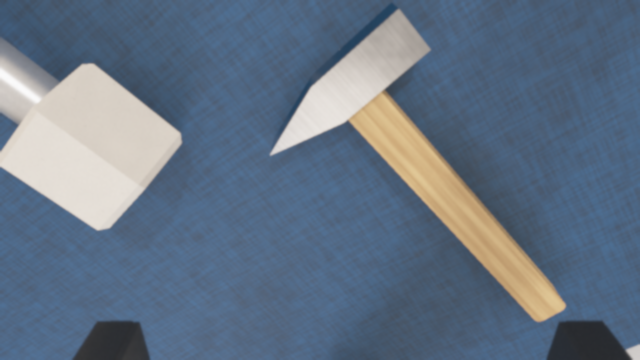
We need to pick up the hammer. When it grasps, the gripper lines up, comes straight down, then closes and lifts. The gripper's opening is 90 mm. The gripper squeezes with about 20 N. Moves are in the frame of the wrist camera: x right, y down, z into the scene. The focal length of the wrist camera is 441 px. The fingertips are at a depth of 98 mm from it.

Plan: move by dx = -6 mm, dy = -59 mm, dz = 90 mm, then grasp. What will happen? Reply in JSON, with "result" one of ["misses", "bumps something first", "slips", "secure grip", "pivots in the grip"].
{"result": "misses"}

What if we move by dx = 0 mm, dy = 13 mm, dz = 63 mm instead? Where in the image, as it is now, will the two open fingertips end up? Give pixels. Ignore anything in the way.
(214, 312) and (461, 312)

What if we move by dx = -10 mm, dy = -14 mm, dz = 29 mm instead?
(150, 255) and (463, 254)
